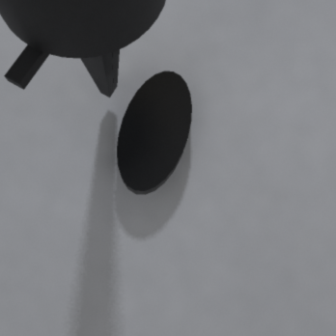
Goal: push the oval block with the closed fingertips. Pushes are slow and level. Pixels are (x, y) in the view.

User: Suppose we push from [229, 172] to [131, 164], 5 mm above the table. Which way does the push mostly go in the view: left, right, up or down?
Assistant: left

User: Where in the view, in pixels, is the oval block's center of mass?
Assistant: [155, 131]

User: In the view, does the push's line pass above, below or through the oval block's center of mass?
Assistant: Below it

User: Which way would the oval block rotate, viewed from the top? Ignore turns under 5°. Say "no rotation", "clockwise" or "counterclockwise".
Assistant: clockwise
